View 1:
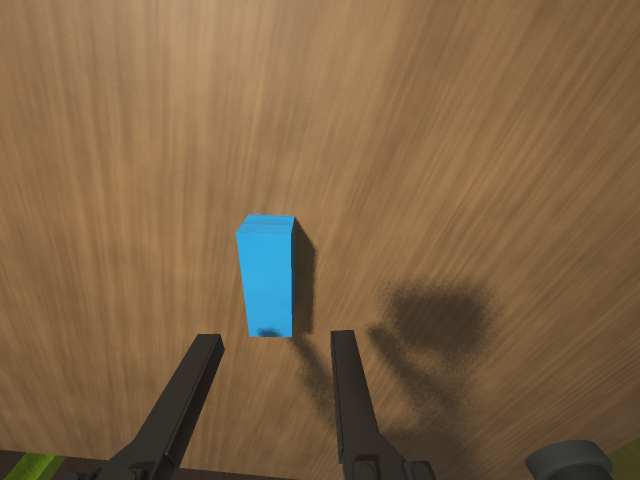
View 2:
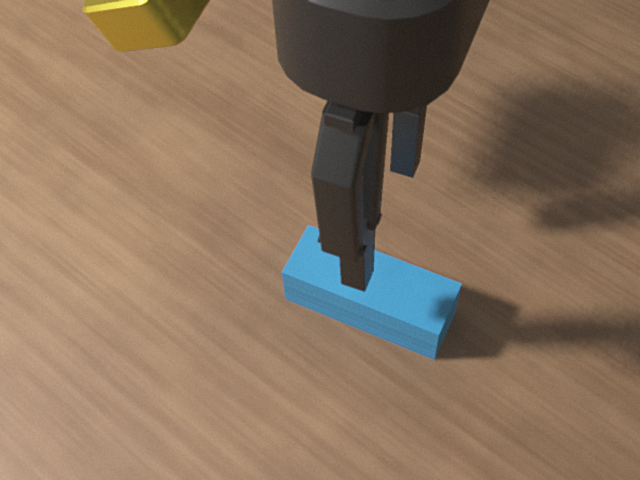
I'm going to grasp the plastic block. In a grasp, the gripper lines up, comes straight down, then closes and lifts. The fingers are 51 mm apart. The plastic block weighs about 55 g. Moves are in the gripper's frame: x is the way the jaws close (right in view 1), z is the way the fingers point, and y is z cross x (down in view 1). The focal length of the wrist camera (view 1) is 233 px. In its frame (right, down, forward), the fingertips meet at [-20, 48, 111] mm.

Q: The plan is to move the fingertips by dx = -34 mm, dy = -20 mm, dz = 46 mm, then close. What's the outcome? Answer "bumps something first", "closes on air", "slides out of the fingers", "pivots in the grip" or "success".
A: bumps something first
